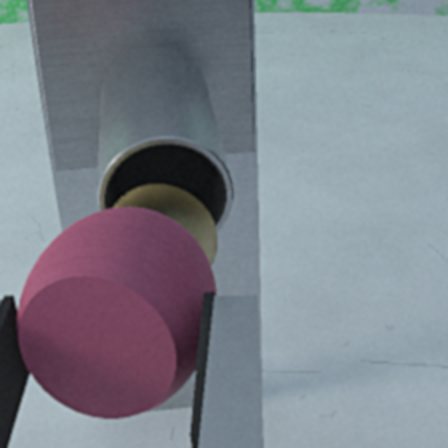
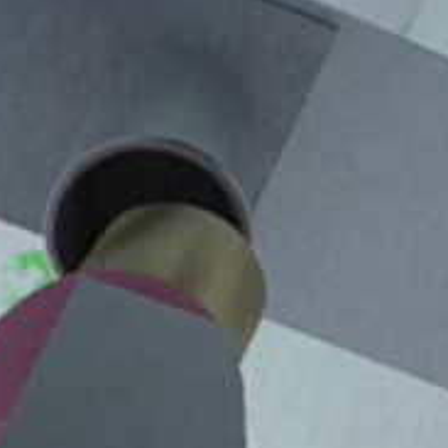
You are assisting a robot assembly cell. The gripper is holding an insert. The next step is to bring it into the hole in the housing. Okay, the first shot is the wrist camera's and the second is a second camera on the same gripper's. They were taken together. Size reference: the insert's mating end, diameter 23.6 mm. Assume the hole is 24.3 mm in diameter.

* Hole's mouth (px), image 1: x=165, y=198
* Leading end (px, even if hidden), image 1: x=162, y=236
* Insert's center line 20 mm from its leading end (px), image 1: x=138, y=278
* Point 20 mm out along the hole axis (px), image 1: x=172, y=251
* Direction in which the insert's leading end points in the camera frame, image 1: [0.14, -0.44, 0.89]
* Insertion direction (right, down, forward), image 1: [-0.14, -0.58, 0.80]
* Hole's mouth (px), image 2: x=147, y=238
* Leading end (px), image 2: x=182, y=277
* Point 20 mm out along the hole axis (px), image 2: x=133, y=298
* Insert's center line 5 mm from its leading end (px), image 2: x=170, y=298
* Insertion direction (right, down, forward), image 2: [-0.02, -0.48, 0.88]
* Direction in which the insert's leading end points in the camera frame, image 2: [0.25, -0.61, 0.75]
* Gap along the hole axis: 5.0 mm
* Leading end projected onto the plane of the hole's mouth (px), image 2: x=185, y=263
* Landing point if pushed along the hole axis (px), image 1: x=161, y=224
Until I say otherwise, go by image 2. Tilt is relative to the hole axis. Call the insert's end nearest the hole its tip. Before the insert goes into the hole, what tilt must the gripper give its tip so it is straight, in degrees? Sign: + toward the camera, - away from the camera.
-14°
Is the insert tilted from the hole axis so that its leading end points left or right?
Right
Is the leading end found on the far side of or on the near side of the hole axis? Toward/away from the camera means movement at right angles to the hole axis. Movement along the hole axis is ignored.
Far side
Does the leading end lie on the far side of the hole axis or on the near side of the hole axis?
Far side
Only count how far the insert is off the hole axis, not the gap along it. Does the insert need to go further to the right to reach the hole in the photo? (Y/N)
N
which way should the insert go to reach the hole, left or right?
left
